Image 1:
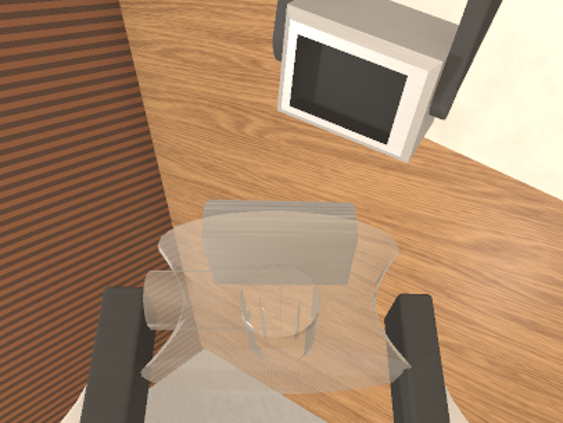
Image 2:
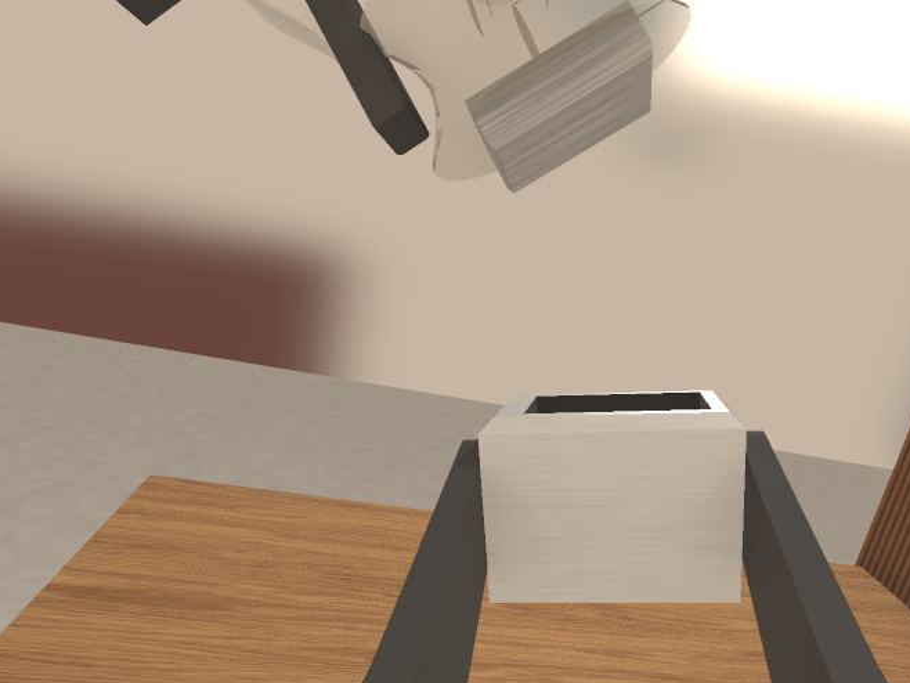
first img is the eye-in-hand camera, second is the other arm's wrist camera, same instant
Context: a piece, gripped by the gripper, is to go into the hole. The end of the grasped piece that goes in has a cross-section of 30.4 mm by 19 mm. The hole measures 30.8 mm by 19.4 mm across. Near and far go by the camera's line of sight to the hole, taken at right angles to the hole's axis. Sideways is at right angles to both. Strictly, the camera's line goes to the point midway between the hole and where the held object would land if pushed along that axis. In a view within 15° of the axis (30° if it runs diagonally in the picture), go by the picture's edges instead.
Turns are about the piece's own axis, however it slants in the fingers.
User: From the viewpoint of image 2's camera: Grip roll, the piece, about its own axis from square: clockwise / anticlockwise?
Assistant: Clockwise
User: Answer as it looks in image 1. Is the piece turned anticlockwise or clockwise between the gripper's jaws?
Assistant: Anticlockwise
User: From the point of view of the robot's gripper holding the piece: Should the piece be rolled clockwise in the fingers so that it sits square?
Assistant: Yes
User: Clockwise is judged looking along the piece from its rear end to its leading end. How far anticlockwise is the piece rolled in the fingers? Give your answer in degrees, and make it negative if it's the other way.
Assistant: 3
